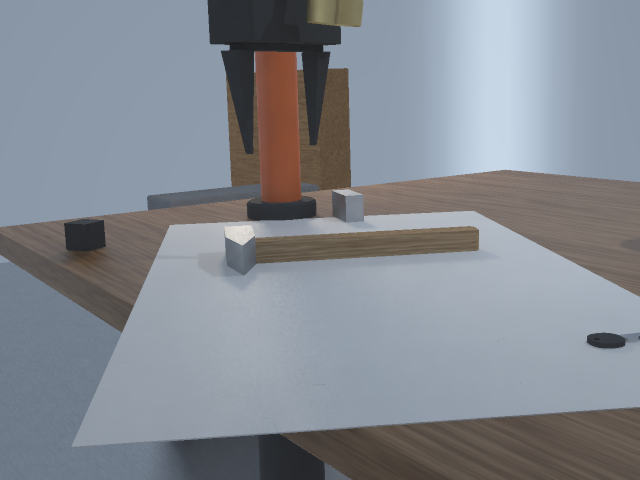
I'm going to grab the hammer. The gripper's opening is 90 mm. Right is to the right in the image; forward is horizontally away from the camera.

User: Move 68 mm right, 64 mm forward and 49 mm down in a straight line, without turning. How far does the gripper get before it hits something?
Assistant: All the way
